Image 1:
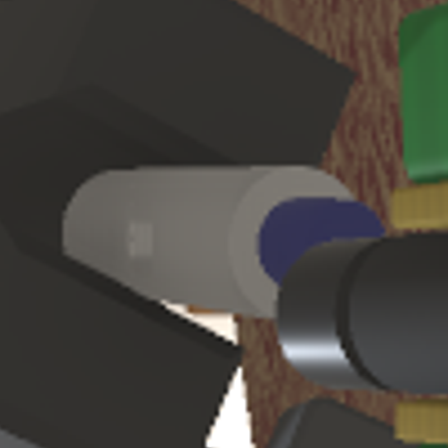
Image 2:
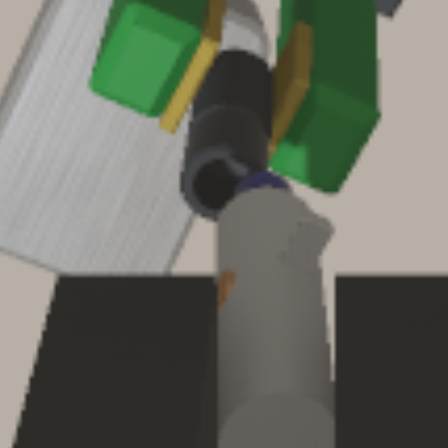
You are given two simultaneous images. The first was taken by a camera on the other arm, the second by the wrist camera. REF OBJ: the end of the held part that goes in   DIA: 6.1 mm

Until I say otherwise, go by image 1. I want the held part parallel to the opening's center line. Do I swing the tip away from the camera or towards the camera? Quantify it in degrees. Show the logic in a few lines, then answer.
Tip at (347, 247)
30 mm back along its center line: (161, 235)
If it were straight, that would be at (152, 263)
The difference has a component of 10.0 px away from the camera
At about 11.76 px/mm, that's 10.0 / 11.76 = 0.9 mm
Its back end leans asin(0.9 / 30) = 2° that way, so its tip points towards the camera
=> 2° away

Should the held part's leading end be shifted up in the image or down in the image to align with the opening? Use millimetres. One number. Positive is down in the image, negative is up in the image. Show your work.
Tip at (347, 247), opening at (337, 314)
Gap along the axis ≈ 0.5 mm
Pushed straight in, it lands at (351, 247)
Its miss has a component of 66.7 px up in the image
Scale that way ≈ 16.16 px/mm
Offset = 66.7 / 16.16 = 4.1 mm
=> +4.1

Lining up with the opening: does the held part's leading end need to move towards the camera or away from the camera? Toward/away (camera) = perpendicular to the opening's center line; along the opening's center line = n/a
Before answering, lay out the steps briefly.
Tip at (347, 247), opening at (337, 314)
Gap along the axis ≈ 0.5 mm
Pushed straight in, it lands at (351, 247)
Its miss has a component of 17.7 px away from the camera
Scale that way ≈ 13.81 px/mm
Offset = 17.7 / 13.81 = 1.3 mm
=> towards

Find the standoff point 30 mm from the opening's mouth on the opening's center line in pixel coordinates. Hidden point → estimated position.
(142, 318)

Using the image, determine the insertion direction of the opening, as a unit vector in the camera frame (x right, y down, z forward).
[0.24, -0.03, -0.97]

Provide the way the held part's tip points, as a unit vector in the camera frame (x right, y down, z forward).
[0.22, 0.04, -0.98]

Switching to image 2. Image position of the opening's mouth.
(223, 186)

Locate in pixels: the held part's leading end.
(263, 195)

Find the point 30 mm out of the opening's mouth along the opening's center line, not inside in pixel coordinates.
(201, 366)

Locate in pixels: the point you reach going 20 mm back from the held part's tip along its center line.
(271, 311)

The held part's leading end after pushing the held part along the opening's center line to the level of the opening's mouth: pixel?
(263, 193)

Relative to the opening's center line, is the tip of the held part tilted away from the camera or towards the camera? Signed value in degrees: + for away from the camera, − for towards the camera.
0
